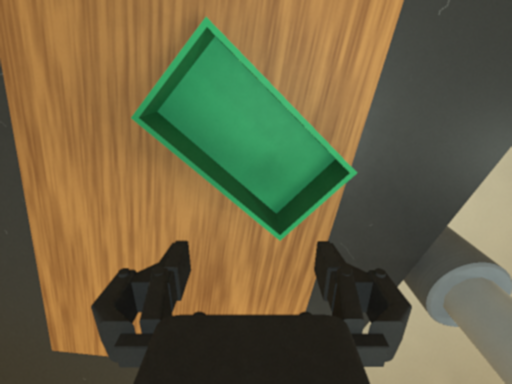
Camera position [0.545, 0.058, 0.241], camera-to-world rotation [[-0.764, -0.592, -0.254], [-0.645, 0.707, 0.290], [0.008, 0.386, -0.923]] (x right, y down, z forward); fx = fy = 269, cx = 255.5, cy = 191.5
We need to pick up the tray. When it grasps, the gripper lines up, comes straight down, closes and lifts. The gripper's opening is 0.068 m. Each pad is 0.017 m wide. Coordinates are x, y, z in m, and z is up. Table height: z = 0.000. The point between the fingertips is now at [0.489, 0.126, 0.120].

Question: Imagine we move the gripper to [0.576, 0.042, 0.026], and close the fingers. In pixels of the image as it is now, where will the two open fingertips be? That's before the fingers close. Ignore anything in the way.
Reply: [185, 28] and [283, 29]

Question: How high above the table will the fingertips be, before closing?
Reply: 0.026 m

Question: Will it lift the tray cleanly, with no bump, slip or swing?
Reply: No
